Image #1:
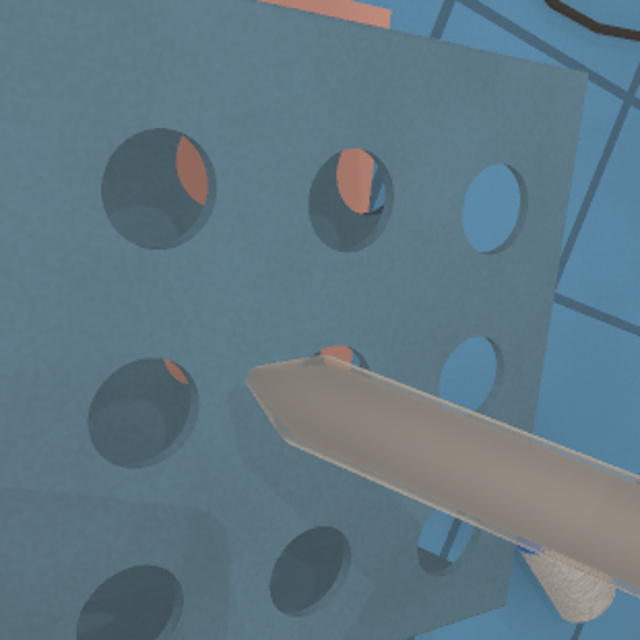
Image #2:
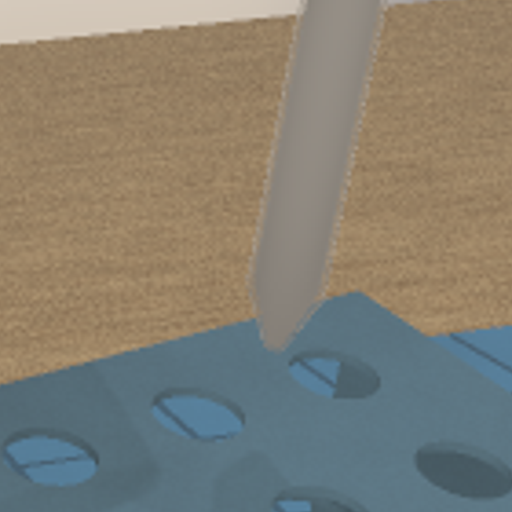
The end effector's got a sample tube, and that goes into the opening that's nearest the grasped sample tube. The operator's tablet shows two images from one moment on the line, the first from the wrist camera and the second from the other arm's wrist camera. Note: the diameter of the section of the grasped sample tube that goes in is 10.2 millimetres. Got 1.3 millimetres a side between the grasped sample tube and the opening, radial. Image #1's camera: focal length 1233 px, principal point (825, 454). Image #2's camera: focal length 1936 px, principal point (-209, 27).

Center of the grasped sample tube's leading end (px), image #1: (256, 377)
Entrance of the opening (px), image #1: (146, 413)
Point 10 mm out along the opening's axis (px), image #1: (203, 440)
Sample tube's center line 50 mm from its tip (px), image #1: (624, 530)
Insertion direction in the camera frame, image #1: [-0.85, -0.30, 0.43]
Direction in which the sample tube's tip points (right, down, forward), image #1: [-0.86, -0.30, 0.41]
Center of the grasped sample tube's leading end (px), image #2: (273, 347)
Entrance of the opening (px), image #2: (198, 413)
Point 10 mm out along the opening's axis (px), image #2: (208, 350)
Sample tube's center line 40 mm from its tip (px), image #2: (327, 79)
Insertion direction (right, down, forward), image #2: [-0.06, 0.92, 0.39]
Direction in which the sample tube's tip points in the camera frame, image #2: [-0.07, 0.91, 0.41]
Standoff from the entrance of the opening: 11.4 mm
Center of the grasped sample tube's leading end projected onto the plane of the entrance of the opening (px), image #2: (260, 419)
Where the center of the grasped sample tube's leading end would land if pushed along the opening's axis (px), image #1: (189, 349)
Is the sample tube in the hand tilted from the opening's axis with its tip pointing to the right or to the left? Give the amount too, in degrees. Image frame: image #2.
Left, 1°
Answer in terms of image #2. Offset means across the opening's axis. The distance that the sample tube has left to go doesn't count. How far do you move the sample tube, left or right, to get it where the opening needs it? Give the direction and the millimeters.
8.2 mm left
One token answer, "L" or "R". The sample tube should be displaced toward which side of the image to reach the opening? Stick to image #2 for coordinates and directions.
L
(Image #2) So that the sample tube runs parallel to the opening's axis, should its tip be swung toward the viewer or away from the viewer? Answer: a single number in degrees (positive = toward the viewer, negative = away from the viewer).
+1
